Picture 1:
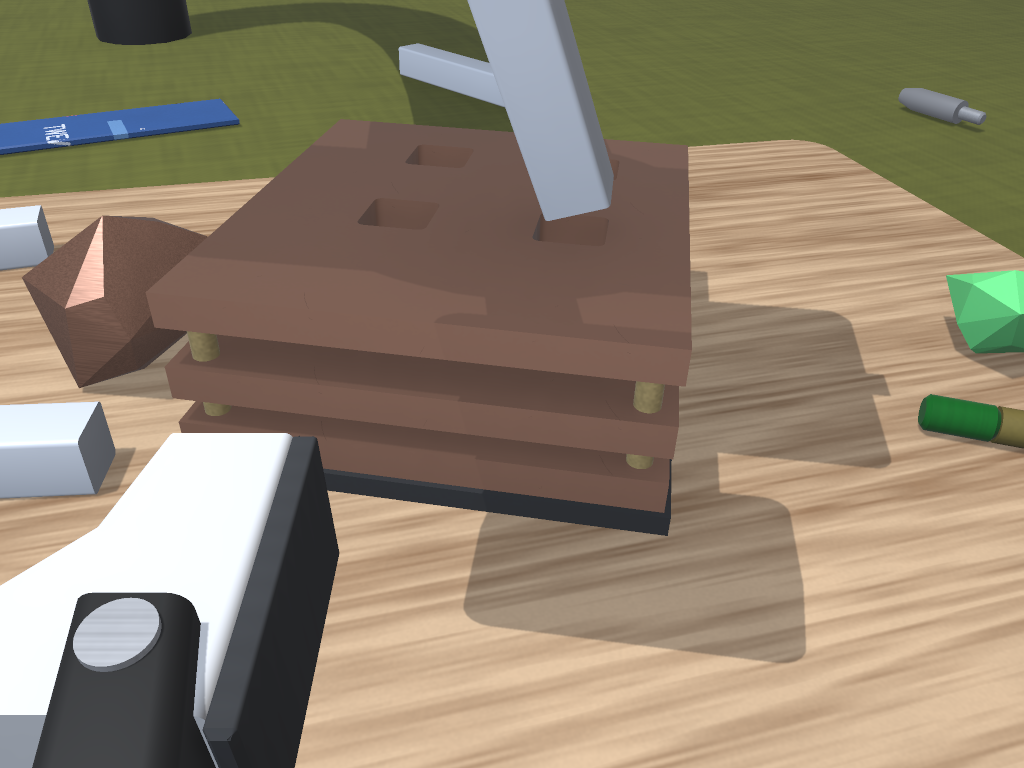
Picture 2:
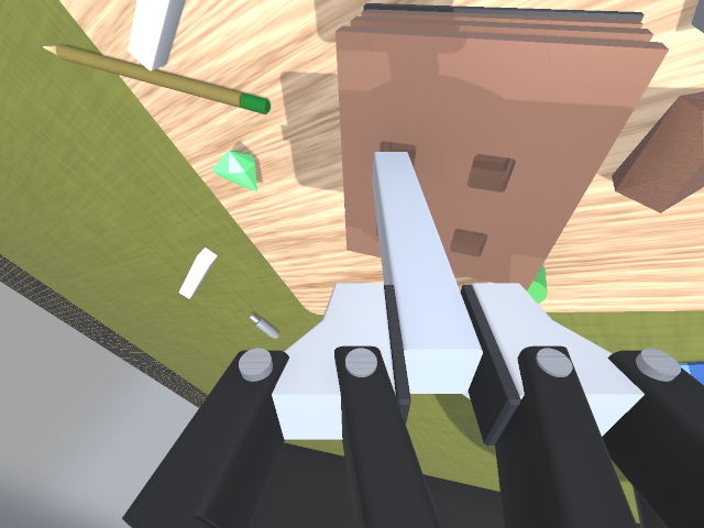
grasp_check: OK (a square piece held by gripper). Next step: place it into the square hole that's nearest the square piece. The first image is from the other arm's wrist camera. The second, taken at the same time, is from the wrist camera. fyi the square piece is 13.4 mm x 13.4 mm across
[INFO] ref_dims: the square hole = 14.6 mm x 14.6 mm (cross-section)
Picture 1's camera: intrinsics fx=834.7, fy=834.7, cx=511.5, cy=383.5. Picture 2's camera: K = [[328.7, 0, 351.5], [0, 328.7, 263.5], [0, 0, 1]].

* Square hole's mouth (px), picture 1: [571, 228]
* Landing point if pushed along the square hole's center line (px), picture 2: [393, 159]
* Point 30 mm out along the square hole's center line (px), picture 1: [581, 78]
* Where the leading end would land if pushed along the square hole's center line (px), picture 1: [577, 228]
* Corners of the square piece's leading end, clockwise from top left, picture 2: [373, 151], [408, 151], [404, 184], [372, 184]
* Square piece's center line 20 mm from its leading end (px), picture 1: [550, 104]
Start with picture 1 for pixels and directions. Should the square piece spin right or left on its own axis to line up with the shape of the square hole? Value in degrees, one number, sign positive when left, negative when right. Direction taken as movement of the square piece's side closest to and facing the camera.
0
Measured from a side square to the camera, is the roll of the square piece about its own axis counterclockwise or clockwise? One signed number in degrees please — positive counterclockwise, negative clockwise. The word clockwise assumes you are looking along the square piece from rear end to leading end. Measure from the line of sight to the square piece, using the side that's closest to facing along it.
-13
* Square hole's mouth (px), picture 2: [396, 160]
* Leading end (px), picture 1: [579, 197]
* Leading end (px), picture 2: [389, 168]
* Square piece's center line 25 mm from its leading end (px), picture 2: [396, 197]
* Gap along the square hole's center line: 6.9 mm
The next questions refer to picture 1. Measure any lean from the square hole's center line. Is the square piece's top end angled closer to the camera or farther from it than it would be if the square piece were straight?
It's angled closer to the camera.
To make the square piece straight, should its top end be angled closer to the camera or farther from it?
It should be angled farther from the camera.
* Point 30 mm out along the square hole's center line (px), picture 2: [376, 202]
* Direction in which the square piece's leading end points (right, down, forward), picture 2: [0.00, -0.62, 0.79]
